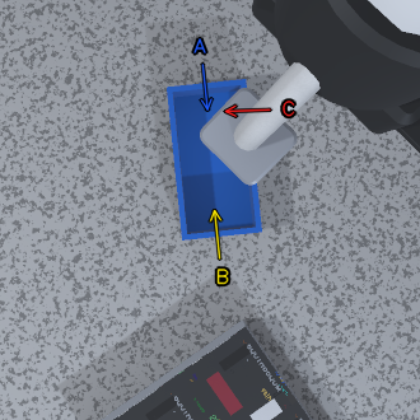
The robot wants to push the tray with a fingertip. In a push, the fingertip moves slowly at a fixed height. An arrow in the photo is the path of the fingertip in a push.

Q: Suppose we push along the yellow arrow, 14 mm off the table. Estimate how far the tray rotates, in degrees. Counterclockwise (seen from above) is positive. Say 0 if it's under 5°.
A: 0
